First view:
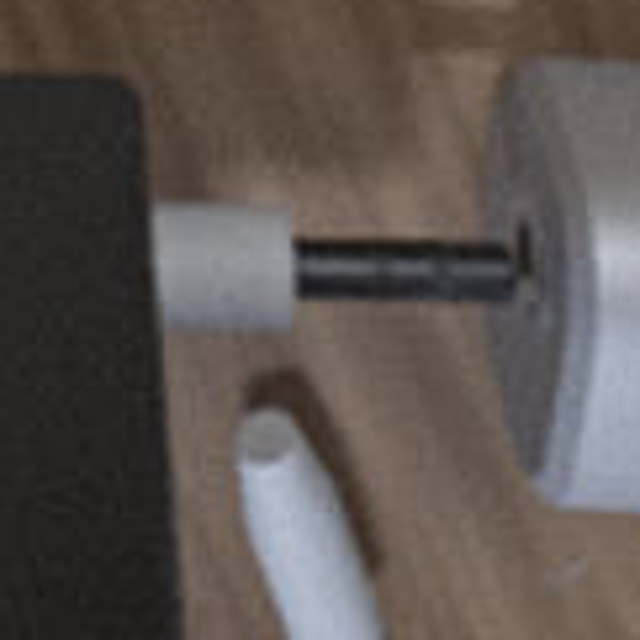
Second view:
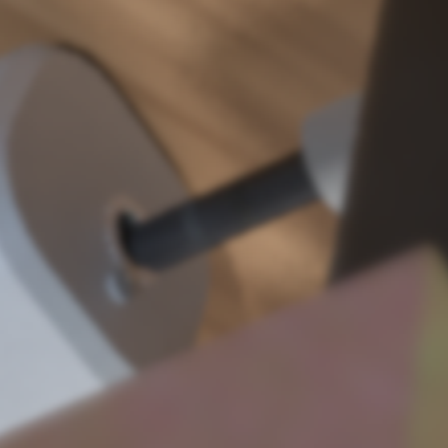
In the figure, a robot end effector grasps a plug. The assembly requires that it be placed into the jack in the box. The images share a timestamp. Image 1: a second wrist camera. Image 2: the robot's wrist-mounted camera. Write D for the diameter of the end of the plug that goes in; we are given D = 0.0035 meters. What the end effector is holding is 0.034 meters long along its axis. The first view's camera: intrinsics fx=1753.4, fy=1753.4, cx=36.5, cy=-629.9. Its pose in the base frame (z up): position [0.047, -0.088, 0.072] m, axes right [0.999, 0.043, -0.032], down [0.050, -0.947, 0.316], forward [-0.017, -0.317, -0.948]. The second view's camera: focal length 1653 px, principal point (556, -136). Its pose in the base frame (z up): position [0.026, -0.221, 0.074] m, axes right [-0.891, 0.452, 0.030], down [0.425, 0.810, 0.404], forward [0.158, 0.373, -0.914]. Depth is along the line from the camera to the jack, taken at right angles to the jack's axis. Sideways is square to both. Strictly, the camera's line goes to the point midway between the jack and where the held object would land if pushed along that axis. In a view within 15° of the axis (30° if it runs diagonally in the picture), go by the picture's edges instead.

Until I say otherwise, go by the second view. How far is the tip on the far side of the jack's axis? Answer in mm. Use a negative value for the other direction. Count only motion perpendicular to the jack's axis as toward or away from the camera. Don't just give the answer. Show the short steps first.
The second view: tip at (142, 250), jack at (133, 239)
The first view: tip at (512, 272), jack at (524, 246)
Let g be the gap along the axis, d the offset away from the second view's camera, and s the offset downward in the second view
s ≈ 0.9 mm
In the second view it looks 0.2 mm out along the axis: 0.89 g + 0.46 d = 0.2
In the first view it looks 1.5 mm across the axis (down is positive): -0.95 d - 0.3 s = 1.5
Solving: g = 1.2 mm, d = -1.9 mm
Answer: -1.9

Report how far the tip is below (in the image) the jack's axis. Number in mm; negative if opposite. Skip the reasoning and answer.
0.9

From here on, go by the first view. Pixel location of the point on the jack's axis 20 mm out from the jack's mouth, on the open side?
(205, 227)

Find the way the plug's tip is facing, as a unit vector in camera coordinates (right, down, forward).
[1.00, 0.02, 0.01]

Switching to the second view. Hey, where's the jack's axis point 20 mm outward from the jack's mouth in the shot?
(403, 115)

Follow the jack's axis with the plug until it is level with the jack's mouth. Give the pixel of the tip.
(126, 258)

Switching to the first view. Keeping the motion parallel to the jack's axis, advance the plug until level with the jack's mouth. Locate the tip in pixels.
(531, 273)

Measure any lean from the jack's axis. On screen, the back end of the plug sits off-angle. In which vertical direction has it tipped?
Down

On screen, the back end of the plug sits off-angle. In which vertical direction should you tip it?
Up
